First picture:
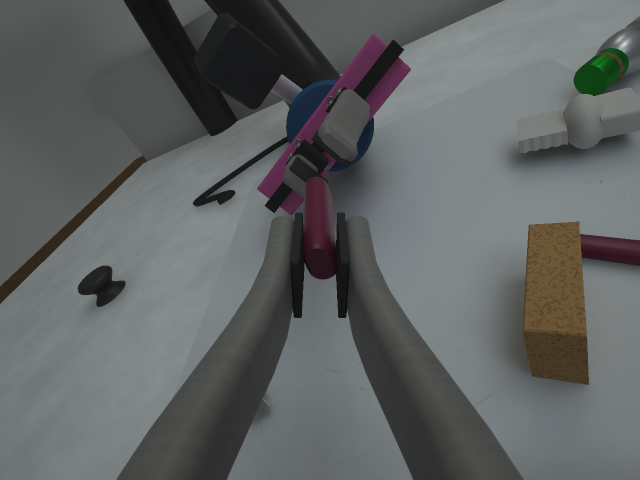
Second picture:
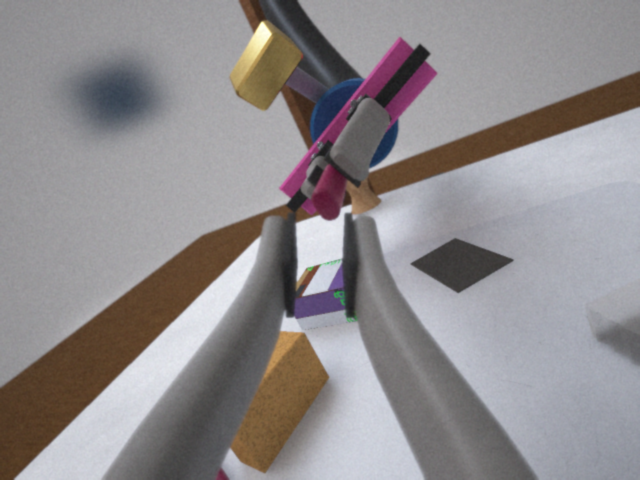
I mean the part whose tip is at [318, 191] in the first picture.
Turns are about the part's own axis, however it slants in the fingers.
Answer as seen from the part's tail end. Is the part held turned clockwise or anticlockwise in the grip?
Anticlockwise

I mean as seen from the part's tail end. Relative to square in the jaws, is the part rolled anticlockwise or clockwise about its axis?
Anticlockwise

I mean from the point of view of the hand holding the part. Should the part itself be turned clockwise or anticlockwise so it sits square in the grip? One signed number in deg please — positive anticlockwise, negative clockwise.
-19
